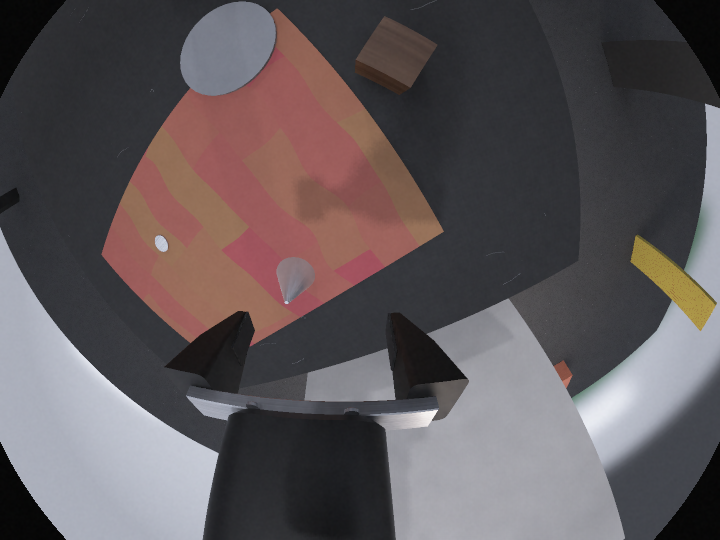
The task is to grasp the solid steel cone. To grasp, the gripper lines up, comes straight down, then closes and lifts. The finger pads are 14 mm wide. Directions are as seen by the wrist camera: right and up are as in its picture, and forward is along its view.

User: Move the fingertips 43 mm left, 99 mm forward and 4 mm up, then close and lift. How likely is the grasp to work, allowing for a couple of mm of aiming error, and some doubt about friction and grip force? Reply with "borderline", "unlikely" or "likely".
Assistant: likely

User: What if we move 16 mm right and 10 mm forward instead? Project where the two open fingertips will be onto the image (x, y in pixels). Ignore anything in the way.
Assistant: (284, 319) and (412, 318)

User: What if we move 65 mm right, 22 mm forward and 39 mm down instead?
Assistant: (374, 377) and (477, 368)
